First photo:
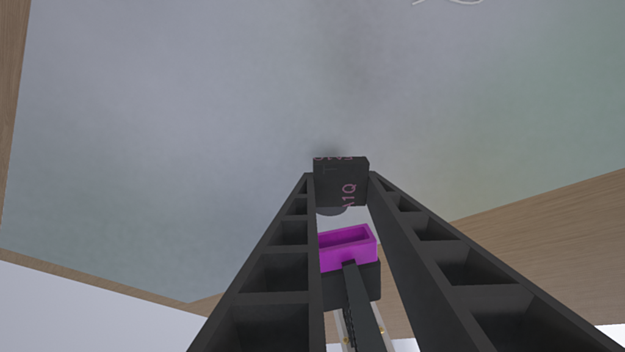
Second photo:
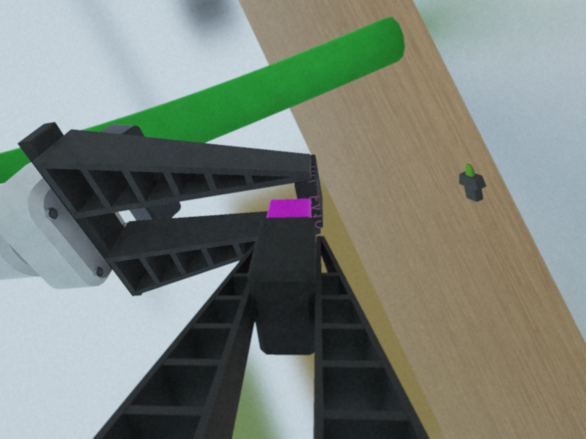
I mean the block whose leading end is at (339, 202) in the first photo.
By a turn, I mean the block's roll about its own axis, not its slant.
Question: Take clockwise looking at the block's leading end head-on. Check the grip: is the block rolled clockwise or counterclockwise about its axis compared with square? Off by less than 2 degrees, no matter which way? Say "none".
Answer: none
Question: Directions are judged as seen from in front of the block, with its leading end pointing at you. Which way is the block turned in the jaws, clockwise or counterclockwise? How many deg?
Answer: 0 degrees
